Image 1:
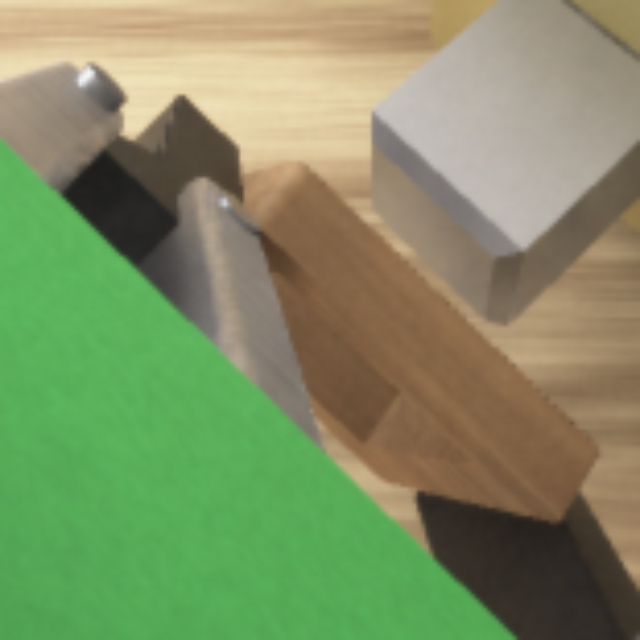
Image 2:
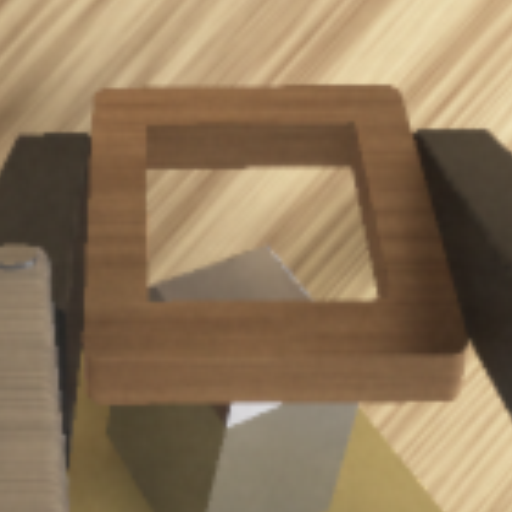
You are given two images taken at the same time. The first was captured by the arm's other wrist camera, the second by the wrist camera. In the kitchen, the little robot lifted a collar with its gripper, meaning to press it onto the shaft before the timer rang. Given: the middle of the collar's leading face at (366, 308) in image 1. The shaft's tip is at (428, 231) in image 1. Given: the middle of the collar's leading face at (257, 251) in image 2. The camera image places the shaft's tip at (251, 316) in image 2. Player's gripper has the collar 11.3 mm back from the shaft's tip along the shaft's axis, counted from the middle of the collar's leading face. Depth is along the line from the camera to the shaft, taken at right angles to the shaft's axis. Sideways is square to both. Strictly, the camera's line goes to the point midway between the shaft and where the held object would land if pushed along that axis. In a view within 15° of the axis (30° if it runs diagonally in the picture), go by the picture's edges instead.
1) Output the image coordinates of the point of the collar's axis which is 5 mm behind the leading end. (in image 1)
(339, 344)
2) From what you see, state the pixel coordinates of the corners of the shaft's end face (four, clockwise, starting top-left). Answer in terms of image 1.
(371, 141), (494, 257), (483, 319), (371, 209)
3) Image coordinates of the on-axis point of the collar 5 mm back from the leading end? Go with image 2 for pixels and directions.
(258, 221)
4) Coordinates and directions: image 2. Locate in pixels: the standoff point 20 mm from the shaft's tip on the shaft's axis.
(280, 191)
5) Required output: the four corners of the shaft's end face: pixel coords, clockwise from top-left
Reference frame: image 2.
(154, 285), (266, 247), (350, 347), (233, 396)
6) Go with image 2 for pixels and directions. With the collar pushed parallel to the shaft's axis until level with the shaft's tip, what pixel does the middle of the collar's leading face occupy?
(241, 320)
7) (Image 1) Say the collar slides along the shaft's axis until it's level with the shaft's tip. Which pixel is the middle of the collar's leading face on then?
(438, 241)
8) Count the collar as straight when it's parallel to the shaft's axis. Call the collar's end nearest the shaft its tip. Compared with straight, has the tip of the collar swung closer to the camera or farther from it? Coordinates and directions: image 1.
farther
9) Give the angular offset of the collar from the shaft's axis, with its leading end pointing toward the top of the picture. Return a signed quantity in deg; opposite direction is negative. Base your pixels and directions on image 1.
10
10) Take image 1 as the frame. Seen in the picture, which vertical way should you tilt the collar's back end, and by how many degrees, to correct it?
Up, 10°
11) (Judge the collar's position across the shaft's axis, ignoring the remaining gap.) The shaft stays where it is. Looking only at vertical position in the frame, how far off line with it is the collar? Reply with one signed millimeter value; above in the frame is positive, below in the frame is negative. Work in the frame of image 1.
-1.5 mm
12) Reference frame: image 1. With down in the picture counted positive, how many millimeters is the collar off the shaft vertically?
1.5 mm
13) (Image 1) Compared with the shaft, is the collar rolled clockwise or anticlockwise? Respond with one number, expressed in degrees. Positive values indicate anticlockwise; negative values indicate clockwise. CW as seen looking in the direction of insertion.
-30
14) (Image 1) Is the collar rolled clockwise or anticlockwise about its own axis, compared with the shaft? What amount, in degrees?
clockwise, 30°
